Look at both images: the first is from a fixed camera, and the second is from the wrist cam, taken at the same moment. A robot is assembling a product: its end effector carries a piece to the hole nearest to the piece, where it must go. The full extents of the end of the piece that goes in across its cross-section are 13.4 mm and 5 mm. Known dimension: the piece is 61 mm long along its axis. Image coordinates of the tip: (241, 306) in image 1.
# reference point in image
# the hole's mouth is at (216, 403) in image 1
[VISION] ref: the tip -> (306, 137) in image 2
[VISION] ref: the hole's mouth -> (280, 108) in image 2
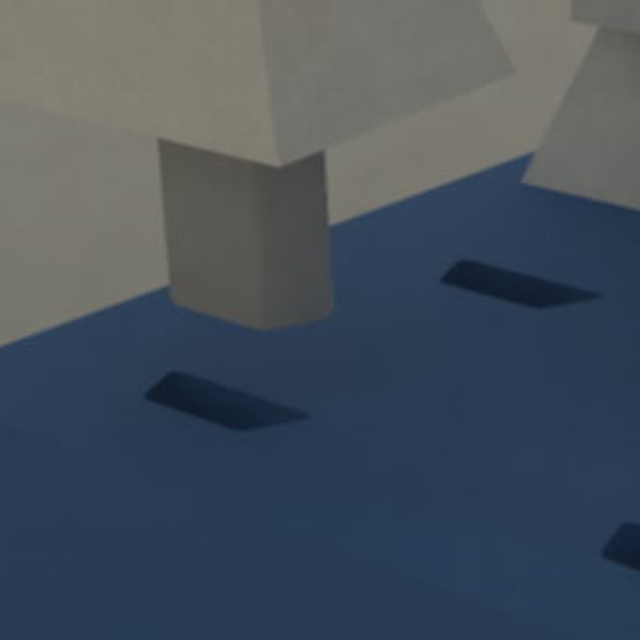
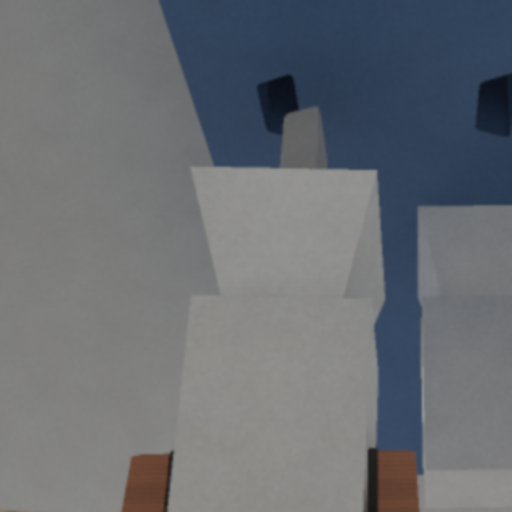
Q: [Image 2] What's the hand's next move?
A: Tilt the piece's rear end 2° right, pivoting on its tip. Move the piece 0.004 m left and 0.002 m away from the camera. Then slide it straight in.
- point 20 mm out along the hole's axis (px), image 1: (204, 124)
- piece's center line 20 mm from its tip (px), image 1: (222, 27)
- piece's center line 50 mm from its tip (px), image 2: (282, 484)
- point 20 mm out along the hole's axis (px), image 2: (275, 233)
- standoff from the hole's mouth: 0.006 m
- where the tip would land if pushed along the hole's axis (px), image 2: (307, 102)
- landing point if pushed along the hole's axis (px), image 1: (244, 382)
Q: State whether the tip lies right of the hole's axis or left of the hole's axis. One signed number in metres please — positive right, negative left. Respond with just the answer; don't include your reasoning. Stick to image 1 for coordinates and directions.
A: +0.002
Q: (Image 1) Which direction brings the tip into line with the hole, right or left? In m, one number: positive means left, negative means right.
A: +0.002
